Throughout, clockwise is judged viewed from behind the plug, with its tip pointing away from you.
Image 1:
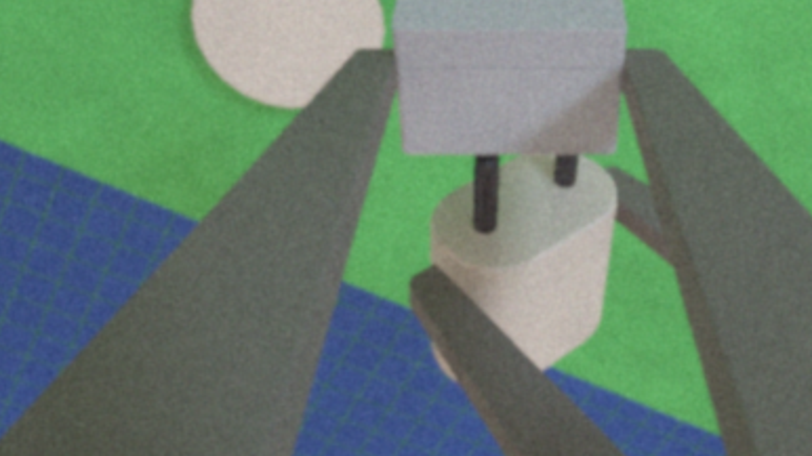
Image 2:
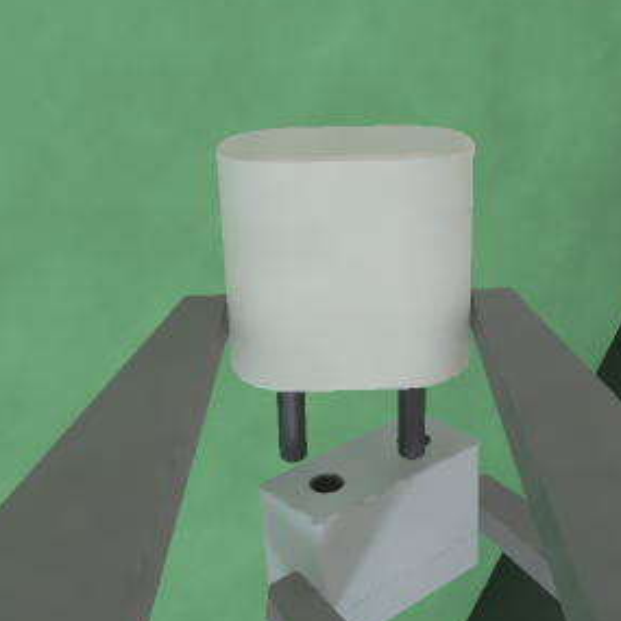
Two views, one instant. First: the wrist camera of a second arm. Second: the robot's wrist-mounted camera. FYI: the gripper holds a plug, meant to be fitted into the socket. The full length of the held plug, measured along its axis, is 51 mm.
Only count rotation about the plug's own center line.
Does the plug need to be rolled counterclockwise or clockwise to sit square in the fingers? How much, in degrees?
0 degrees
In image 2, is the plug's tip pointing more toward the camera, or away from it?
Away
